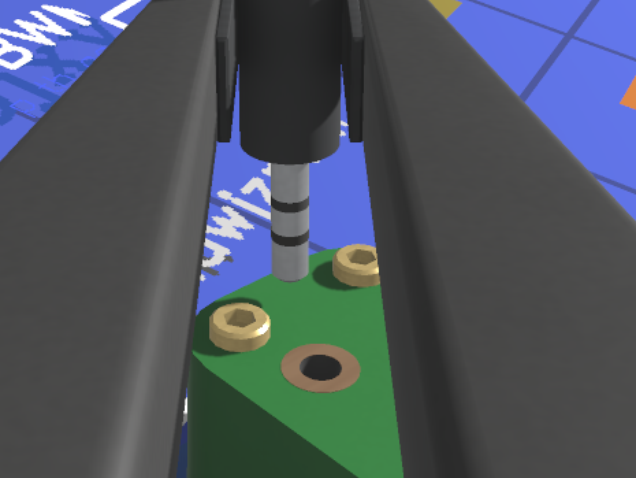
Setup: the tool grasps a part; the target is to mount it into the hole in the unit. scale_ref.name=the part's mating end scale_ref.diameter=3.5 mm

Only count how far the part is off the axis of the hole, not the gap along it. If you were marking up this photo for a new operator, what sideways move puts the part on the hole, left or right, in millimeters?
Right, 3.2 mm

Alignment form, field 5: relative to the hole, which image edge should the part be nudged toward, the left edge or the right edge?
Right edge

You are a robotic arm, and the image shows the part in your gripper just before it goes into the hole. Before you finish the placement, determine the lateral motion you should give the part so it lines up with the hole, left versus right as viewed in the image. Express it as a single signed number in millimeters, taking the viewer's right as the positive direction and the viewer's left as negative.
+3.2 mm

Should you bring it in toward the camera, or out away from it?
In toward the camera

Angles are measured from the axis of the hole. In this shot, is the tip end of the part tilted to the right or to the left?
It's tilted to the right.

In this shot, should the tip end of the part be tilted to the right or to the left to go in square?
It should be tilted to the left.
